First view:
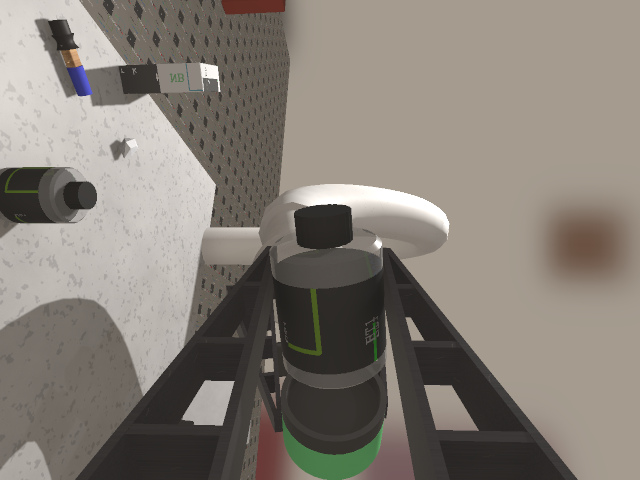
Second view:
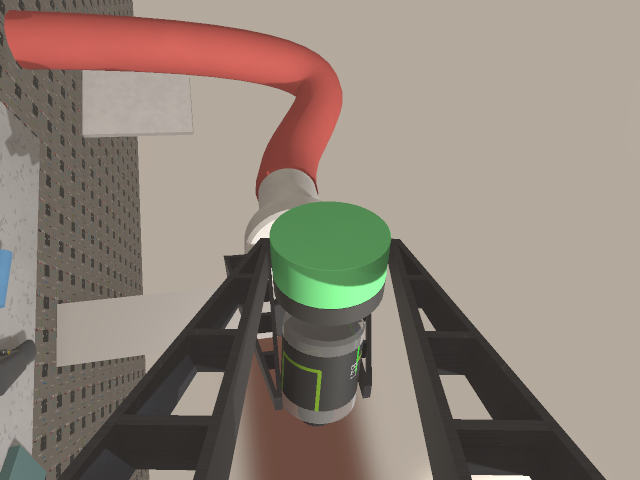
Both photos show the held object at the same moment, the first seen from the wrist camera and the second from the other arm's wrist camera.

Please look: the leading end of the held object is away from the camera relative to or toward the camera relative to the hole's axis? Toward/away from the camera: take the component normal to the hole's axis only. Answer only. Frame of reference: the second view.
Away
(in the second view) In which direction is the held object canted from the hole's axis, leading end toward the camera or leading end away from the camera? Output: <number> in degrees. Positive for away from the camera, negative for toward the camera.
+14
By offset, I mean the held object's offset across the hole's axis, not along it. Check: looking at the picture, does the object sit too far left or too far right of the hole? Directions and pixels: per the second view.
Too far left
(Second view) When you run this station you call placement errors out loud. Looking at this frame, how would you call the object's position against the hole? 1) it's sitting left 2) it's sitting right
1
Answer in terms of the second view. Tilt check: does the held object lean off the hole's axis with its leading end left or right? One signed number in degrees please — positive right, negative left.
+3
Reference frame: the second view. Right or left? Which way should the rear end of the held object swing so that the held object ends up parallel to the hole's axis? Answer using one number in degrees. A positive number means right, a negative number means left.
+3
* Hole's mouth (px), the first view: (333, 392)
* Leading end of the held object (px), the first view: (335, 358)
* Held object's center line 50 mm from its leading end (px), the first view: (325, 249)
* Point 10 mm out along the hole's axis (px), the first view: (334, 378)
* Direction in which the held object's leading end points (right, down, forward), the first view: [0.09, 0.95, 0.29]
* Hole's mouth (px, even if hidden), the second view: (328, 284)
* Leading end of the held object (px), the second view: (324, 318)
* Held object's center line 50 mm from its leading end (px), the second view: (317, 391)
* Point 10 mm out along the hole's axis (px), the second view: (328, 299)
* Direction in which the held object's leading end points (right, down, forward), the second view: [0.07, -0.93, -0.37]
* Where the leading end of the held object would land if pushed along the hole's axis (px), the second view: (325, 272)
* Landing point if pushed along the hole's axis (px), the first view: (333, 407)
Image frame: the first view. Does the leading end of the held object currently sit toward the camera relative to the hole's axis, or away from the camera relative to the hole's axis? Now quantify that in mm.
Toward, 8.8 mm
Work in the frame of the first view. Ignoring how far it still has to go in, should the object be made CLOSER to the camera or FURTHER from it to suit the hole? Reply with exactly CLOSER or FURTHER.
FURTHER
